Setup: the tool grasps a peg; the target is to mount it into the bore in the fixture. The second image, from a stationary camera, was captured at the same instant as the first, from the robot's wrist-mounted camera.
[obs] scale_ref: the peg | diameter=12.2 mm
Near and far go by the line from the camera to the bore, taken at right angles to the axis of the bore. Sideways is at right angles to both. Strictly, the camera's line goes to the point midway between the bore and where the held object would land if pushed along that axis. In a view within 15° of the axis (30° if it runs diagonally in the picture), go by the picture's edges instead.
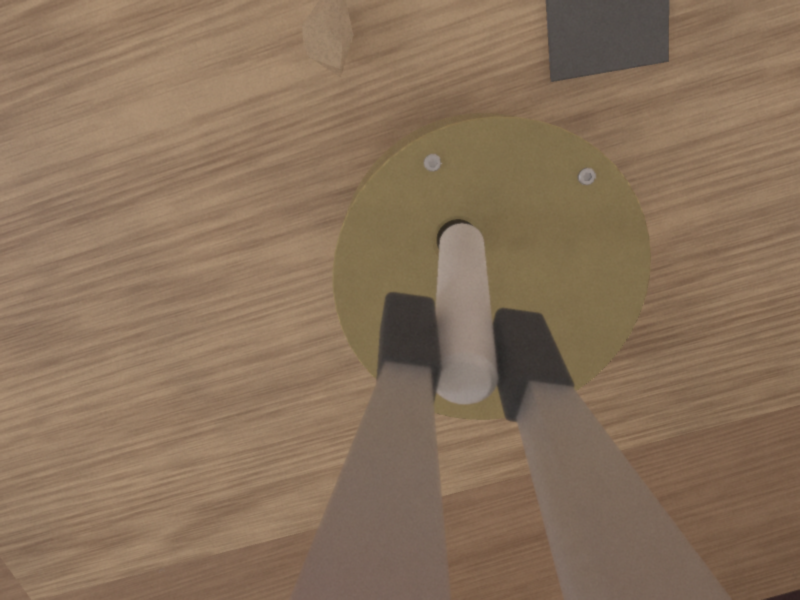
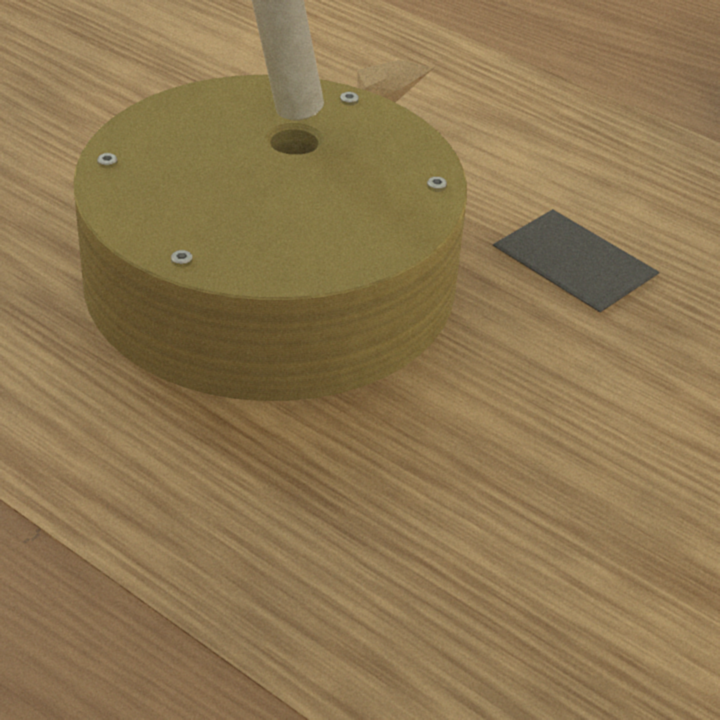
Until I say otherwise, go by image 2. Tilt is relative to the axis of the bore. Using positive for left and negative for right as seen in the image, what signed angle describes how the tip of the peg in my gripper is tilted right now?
-12°

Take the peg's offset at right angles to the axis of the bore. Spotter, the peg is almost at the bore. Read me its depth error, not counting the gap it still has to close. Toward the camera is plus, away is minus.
-0.8 mm

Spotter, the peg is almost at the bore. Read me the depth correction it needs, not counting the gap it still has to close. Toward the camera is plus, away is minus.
+0.8 mm

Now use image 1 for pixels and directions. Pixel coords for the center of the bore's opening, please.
x=457, y=240

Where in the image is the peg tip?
x=461, y=242

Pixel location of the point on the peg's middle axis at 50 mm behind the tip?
x=463, y=345

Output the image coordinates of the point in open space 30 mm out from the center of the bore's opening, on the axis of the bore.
x=472, y=271

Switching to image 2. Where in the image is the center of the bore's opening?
x=294, y=138

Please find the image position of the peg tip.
x=300, y=110

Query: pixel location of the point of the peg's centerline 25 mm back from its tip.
x=282, y=22

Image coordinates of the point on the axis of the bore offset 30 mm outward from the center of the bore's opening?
x=297, y=33

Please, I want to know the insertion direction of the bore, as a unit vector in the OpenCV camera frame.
[-0.05, 0.75, 0.66]

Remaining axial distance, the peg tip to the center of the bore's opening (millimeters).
8.0 mm

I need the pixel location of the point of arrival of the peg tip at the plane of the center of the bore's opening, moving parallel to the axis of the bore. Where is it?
x=300, y=137

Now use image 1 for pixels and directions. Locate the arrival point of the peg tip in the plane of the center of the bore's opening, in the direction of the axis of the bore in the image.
x=458, y=235
